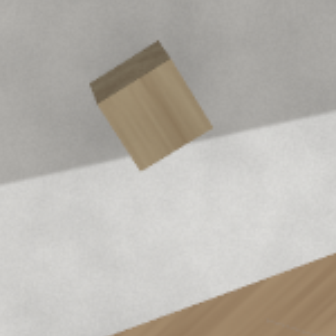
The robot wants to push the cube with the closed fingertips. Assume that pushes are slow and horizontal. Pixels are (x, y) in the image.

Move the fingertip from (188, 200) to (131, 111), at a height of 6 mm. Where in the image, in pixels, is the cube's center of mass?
(149, 105)

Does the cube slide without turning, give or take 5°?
No
